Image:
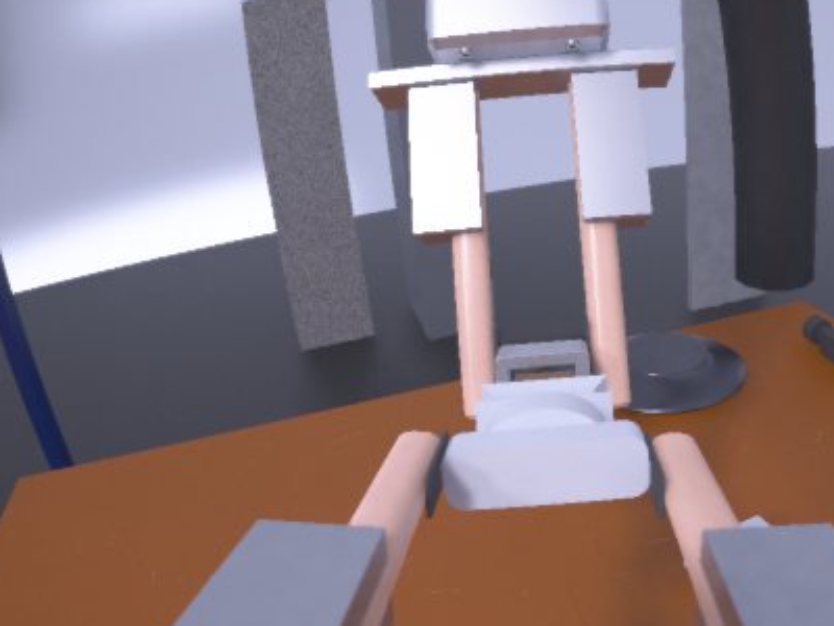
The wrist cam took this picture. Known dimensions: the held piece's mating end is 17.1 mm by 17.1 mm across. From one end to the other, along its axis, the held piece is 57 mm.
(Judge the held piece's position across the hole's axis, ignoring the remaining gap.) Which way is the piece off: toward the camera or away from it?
Toward the camera, 1.1 mm.
